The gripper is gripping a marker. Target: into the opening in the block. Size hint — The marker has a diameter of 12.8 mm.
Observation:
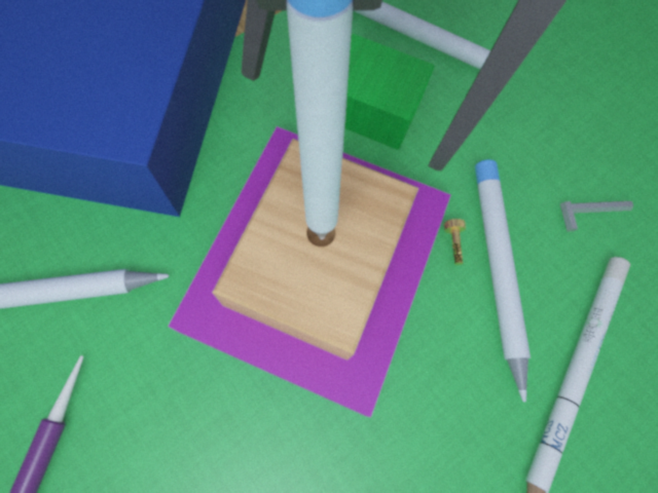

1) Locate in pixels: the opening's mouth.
(321, 233)

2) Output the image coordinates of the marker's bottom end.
(321, 238)

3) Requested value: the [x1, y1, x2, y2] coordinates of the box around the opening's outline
[306, 219, 335, 247]

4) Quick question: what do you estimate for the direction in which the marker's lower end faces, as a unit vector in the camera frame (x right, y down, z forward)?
[0.00, 0.37, 0.93]

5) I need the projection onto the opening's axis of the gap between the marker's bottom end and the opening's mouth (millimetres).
12

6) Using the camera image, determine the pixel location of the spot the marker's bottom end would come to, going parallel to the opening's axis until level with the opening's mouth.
(320, 246)

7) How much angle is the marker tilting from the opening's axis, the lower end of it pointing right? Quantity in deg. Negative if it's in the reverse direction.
3

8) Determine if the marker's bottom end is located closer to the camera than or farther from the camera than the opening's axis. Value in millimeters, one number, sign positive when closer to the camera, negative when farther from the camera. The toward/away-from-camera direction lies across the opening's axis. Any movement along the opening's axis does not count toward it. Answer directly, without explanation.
7

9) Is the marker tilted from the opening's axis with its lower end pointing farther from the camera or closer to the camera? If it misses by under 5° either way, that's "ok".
ok

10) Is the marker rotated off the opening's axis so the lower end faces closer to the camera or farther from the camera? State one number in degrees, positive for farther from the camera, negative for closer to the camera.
-1
